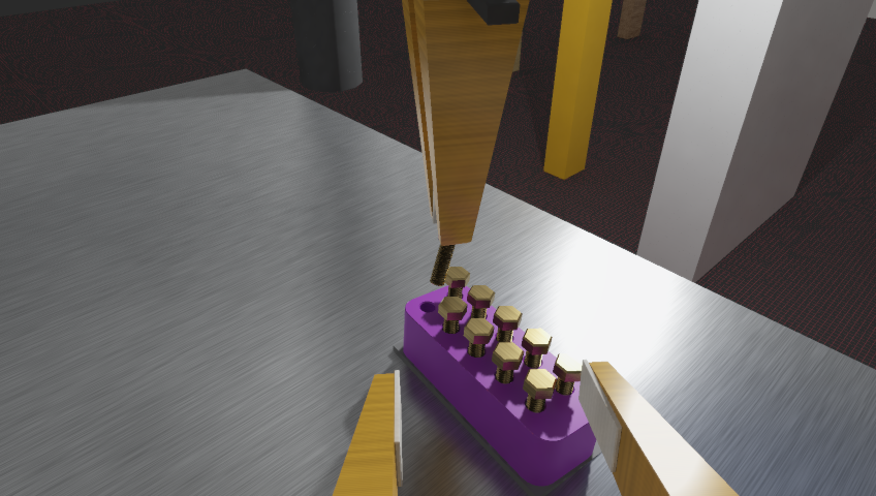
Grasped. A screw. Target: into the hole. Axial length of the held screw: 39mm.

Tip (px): (436, 283)
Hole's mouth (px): (427, 306)
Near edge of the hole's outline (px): (427, 311)
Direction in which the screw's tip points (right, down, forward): [-0.25, 0.92, 0.31]
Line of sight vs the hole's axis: 52°
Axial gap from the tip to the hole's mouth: 15.3 mm
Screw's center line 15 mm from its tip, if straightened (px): (438, 258)
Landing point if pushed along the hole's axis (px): (435, 306)
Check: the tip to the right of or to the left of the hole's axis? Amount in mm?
Right, 3.8 mm
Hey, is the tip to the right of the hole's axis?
Yes
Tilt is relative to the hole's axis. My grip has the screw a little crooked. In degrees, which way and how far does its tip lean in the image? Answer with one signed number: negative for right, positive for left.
11°
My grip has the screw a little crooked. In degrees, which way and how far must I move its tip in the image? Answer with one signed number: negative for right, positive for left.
-11°
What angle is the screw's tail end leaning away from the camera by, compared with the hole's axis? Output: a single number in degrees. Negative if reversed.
13
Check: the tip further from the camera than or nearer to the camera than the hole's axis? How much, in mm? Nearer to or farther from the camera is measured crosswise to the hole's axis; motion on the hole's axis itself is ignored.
Further, 0.7 mm
